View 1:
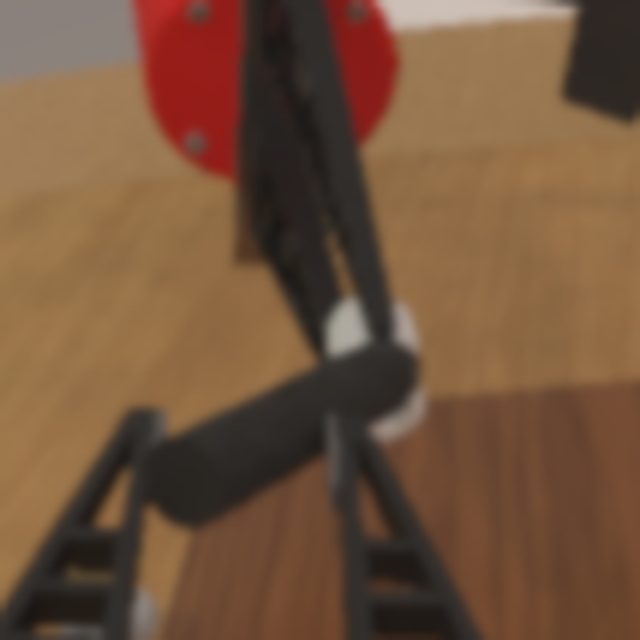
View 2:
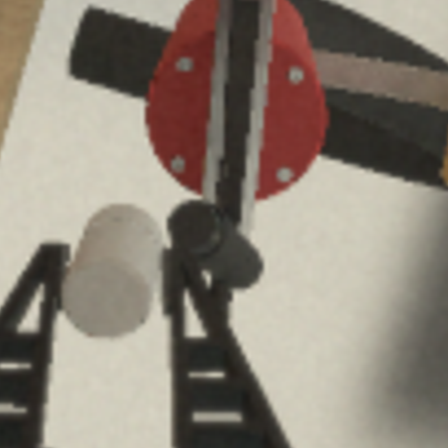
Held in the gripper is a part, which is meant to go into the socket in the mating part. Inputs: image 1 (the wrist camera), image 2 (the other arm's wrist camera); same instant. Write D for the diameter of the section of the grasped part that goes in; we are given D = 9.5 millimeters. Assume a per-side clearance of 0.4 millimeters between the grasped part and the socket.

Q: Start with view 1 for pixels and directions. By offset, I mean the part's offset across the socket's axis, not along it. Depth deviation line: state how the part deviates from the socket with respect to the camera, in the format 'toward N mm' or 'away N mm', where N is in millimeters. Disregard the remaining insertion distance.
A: toward 11.1 mm

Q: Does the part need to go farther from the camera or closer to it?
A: Farther from the camera, by 11.1 mm.

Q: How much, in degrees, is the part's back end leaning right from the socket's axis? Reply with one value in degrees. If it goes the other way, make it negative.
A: -27

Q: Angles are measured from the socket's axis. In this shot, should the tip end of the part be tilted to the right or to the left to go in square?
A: It should be tilted to the left.

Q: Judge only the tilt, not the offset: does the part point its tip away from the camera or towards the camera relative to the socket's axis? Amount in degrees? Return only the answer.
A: 19° away

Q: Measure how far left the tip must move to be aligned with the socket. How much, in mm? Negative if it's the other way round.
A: 3.0

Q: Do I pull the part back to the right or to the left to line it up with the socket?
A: left
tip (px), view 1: [395, 369]
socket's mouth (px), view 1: [379, 401]
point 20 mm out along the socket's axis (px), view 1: [387, 472]
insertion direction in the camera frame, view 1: [0.04, -0.59, 0.80]
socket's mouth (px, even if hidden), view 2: [123, 242]
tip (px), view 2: [191, 224]
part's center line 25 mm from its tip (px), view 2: [215, 245]
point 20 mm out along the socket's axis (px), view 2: [135, 202]
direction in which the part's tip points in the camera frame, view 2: [-0.31, -0.09, -0.95]
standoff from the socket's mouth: 9.5 mm
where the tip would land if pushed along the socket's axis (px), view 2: [187, 244]
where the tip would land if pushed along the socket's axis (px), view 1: [390, 338]
